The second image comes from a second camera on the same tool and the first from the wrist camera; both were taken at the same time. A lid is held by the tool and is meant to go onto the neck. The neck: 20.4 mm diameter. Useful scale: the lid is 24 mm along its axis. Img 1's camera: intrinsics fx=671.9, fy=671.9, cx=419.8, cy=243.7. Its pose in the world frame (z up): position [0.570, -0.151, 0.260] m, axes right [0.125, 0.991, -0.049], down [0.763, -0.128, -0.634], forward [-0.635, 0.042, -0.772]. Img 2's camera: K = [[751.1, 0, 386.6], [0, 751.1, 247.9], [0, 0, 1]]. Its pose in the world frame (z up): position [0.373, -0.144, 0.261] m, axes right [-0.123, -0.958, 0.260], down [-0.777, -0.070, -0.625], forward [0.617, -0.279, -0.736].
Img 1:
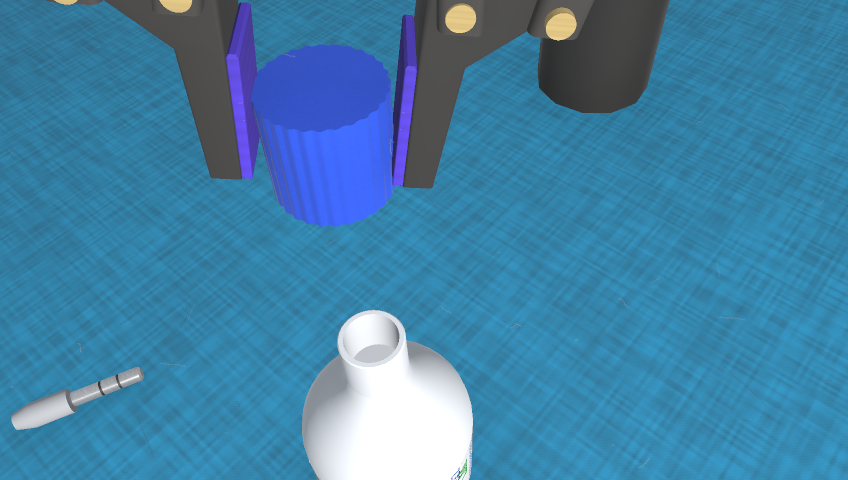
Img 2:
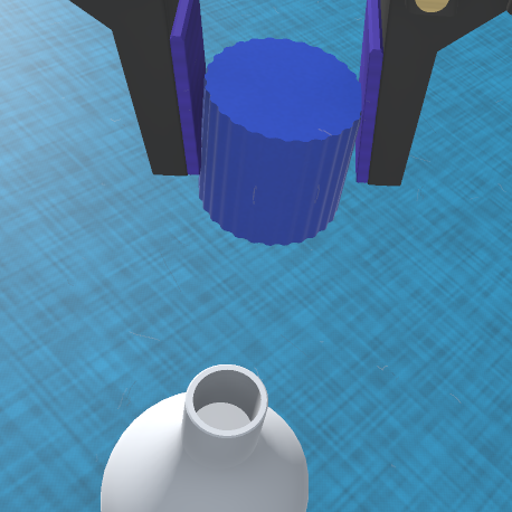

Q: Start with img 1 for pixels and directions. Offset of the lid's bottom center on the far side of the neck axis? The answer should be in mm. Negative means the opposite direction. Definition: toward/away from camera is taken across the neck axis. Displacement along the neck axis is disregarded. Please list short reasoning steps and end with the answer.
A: Img 1: bottom at [335, 180], neck at [371, 337]
Img 2: bottom at [269, 192], neck at [227, 399]
Let g be the gap along the axis, d the offset away from img 1's camera, and s the offset to the right in img 1
s ≈ -0.9 mm
In img 1 it looks 33.5 mm out along the axis: 0.53 g + 0.85 d = 33.5
In img 2 it looks 37.7 mm out along the axis: 0.48 g - 0.85 d - 0.24 s = 37.7
Solving: g = 70.3 mm, d = -4.4 mm
Answer: -4.4

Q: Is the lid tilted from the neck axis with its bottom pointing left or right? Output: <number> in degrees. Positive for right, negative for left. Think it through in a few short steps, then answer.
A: Bottom at [335, 180]
20 mm back along its center line: [323, 104]
If it were straight, that would be at [319, 104]
The difference has a component of 3.7 px right
At about 5.4 px/mm, that's 3.7 / 5.4 = 0.7 mm
Its rear end leans asin(0.7 / 20) = 2° that way, so its bottom points left
Answer: -2

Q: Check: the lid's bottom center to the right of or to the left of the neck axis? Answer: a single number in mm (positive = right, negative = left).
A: -0.9
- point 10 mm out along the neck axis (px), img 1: [367, 319]
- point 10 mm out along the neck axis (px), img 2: [231, 379]
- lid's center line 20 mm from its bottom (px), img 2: [283, 108]
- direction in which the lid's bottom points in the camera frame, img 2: [-0.23, 0.63, 0.74]
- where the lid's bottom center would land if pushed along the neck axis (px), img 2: [229, 381]
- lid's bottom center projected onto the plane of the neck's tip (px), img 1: [371, 352]

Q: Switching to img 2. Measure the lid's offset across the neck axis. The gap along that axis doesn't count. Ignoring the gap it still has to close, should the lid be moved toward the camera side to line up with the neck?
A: Yes

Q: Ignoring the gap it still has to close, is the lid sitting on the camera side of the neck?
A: No
